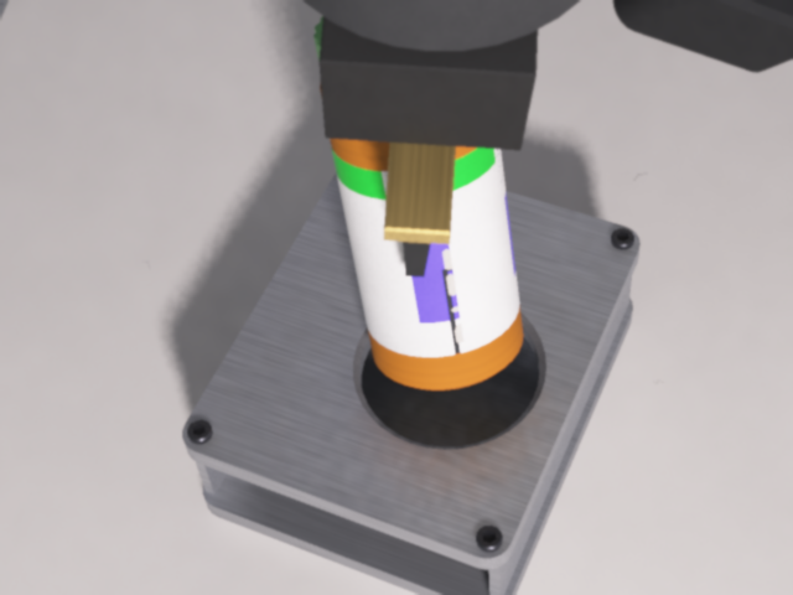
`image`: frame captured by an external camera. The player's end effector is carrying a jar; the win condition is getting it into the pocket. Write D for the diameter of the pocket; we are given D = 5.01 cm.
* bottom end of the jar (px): (448, 346)
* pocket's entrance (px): (449, 365)
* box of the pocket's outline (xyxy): [359, 292, 539, 443]
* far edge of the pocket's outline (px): (444, 292)
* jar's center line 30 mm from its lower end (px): (433, 256)
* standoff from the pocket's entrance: 6 mm
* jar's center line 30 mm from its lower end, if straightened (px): (444, 281)
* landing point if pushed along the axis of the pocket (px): (449, 359)
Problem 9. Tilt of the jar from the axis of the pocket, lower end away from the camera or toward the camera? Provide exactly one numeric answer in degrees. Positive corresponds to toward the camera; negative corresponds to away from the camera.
19
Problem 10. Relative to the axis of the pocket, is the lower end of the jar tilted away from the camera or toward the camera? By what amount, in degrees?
toward, 19°
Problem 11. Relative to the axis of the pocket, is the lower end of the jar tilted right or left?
right
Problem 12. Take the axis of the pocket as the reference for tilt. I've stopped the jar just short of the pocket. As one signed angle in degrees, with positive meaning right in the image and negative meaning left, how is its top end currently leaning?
-4°
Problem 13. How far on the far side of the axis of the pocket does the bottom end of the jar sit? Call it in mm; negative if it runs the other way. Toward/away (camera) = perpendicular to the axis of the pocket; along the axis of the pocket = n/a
2
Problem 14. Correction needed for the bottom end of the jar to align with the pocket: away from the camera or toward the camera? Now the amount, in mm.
toward, 2 mm
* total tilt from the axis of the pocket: 19°
